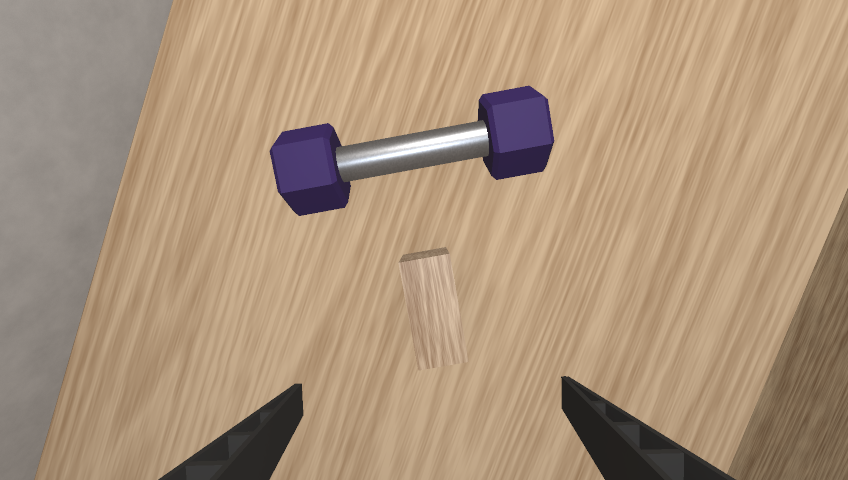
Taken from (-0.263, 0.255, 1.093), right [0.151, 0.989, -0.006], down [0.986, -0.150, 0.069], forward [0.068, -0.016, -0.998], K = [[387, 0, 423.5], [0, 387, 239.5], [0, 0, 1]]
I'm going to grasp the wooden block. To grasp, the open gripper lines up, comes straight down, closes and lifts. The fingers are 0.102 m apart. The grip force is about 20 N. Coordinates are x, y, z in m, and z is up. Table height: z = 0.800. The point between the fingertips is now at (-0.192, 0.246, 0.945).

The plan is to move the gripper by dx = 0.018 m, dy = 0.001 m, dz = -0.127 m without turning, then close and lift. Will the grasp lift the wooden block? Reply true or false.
true
